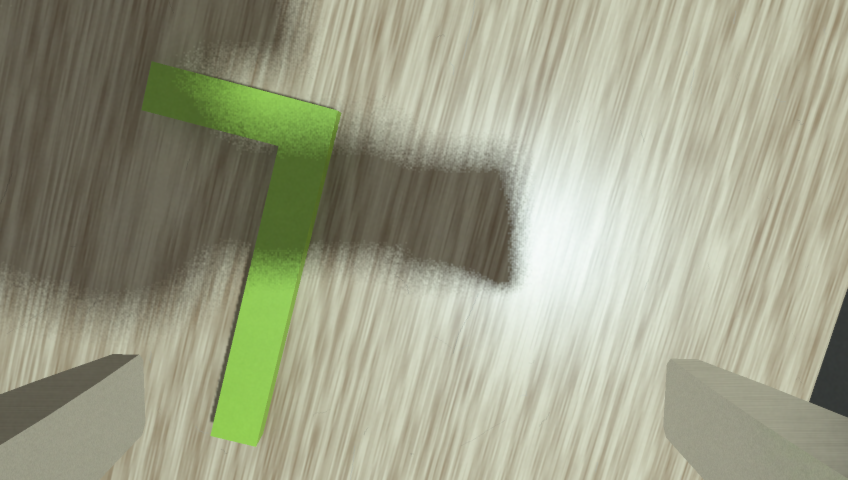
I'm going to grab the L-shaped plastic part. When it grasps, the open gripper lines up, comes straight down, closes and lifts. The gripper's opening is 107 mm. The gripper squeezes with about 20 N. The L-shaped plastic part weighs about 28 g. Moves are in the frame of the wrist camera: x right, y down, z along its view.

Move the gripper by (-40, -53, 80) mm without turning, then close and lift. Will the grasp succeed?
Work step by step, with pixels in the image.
Open fingertips: (123, 171) and (456, 176)
Their height above the table: 18 mm
Way in: clear.
Between the pads: nothing. They close 7 mm short of it.
Answer: No.

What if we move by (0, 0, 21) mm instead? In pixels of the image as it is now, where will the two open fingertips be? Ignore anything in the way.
(179, 371) and (632, 375)

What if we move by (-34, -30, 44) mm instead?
(86, 244) and (483, 249)
